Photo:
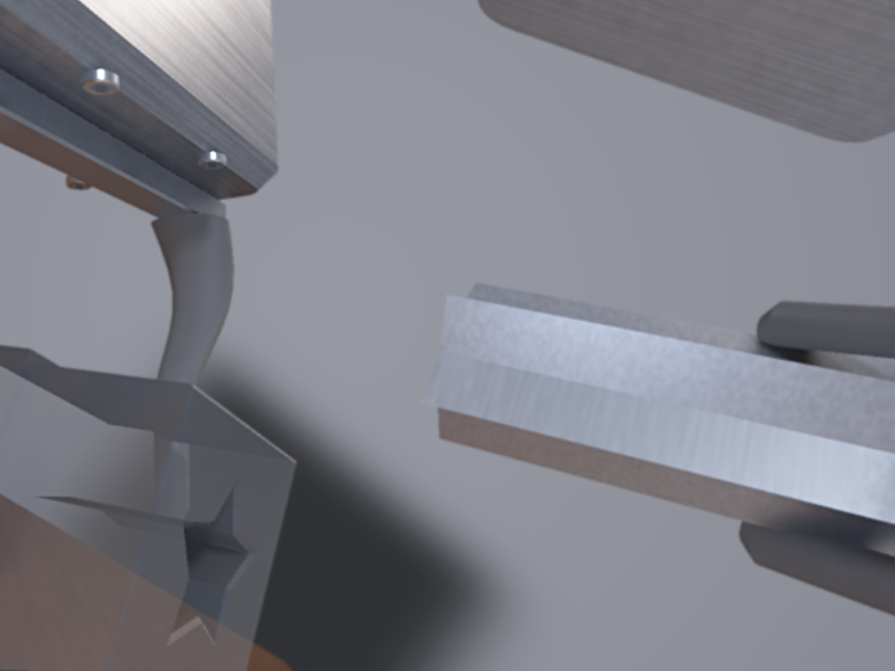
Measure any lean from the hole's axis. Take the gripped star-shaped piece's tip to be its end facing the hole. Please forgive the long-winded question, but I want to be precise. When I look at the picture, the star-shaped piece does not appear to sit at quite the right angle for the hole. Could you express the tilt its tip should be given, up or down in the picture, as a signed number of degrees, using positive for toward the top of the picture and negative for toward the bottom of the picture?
-7.0°
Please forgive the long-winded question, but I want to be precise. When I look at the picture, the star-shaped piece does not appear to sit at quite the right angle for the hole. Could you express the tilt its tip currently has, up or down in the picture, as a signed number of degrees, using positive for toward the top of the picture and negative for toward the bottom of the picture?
+7.0°
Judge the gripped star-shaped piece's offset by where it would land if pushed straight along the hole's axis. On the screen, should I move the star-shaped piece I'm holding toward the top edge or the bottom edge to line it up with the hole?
bottom
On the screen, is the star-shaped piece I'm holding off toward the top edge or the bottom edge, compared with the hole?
top
